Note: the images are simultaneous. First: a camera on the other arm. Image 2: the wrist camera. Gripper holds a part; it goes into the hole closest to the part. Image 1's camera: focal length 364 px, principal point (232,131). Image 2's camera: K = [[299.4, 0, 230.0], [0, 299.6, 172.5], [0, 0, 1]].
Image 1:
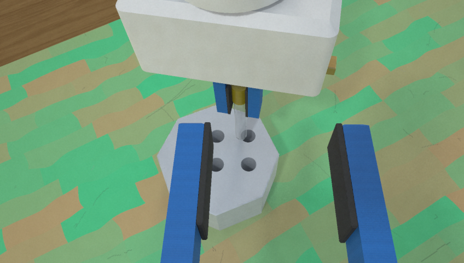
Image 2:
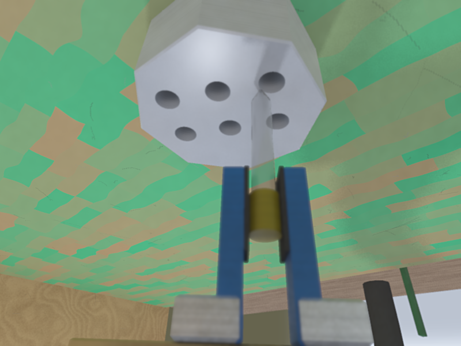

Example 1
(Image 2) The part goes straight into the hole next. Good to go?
Not yet. Move the part 5.1 mm to the right and 4.1 mm nearer to the camera. Then guide it straight in.
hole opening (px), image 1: (248,135)
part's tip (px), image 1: (241,139)
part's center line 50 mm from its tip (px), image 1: (240,103)
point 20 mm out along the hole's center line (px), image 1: (248,122)
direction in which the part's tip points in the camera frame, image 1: [0.04, 0.51, 0.86]
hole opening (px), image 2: (271,82)
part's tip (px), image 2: (260,91)
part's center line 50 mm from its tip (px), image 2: (263,183)
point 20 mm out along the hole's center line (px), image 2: (273,115)
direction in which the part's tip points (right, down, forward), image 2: [0.04, -0.81, 0.58]
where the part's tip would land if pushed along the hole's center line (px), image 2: (260,91)
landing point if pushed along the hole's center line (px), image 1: (241,139)

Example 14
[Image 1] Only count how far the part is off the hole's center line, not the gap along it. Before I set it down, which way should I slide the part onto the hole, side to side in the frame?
Right

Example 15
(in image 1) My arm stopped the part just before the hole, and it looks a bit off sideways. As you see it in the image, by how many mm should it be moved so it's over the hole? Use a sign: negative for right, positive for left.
-5.5 mm

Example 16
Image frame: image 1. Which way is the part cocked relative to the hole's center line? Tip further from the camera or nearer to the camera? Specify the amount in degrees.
nearer, 1°
